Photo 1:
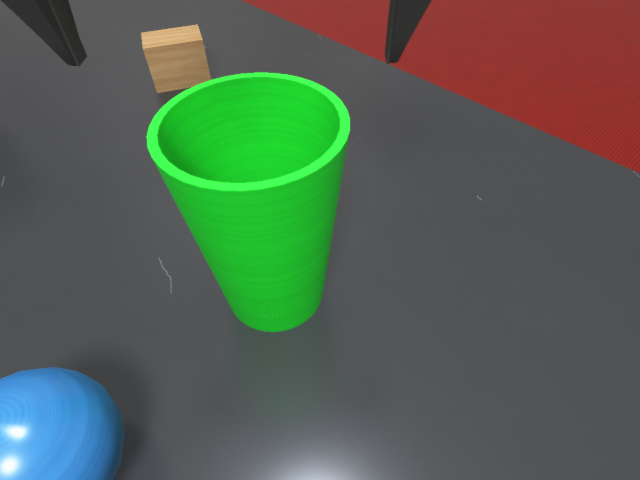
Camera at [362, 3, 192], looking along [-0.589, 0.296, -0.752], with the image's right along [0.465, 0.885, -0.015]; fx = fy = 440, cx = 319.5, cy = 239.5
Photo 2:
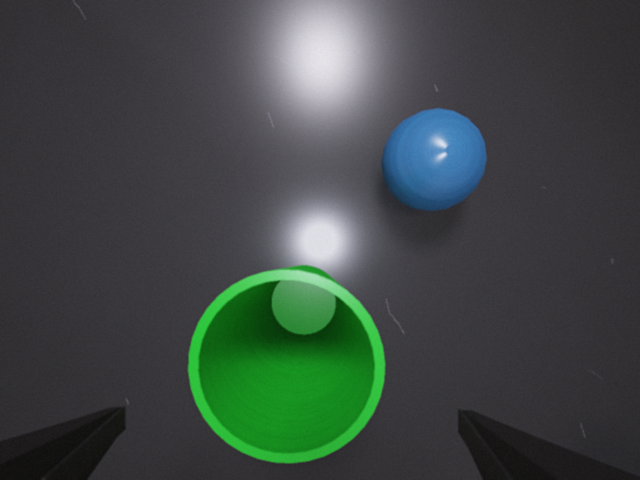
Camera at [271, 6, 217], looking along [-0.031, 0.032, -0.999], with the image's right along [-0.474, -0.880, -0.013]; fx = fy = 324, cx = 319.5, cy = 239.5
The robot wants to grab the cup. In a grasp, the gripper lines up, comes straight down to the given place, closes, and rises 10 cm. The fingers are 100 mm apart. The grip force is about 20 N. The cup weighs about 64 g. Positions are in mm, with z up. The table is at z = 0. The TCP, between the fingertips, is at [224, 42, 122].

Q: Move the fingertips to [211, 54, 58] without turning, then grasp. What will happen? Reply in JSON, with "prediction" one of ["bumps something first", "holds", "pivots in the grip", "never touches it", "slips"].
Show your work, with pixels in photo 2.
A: Open fingertips: [196, 375] and [395, 377]
Their height above the table: 58 mm
Way in: clear.
The fingers overlap it by 45 mm from their tips.
Width at the pads: 65 mm
Once gripped, the pads press on it about 10° from head-on.
Weight: about 64 g
Center of mass: [298, 323], 25 mm horizontally from the middle of where it's gripped
The pads can hold that.
Answer: {"prediction": "holds"}
